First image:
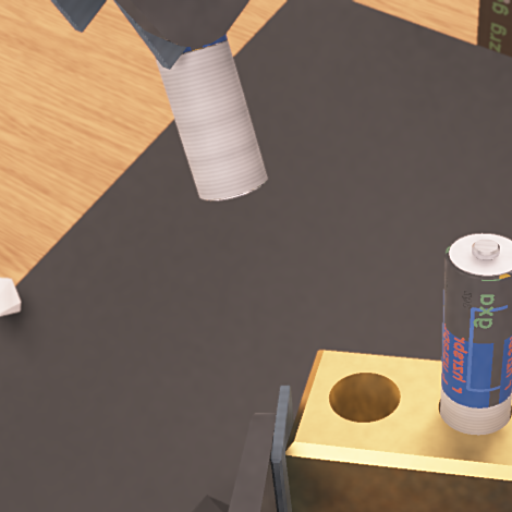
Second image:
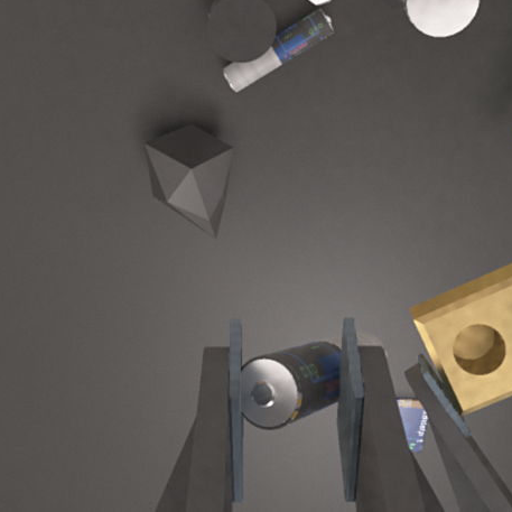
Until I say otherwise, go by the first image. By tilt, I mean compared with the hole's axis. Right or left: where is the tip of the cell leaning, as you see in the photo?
right

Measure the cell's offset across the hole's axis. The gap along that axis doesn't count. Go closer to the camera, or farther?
Closer.

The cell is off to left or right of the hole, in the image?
Left

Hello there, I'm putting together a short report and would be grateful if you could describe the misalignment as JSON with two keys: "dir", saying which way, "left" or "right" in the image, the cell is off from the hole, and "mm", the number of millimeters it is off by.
{"dir": "left", "mm": 16.6}

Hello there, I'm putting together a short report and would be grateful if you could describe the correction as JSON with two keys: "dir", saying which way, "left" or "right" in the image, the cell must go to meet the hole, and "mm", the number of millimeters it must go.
{"dir": "right", "mm": 16.6}

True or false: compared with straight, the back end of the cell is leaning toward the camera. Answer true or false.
false

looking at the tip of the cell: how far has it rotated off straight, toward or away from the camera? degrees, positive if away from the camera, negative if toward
-16.0°

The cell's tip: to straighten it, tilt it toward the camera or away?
Away, by 16.0°.
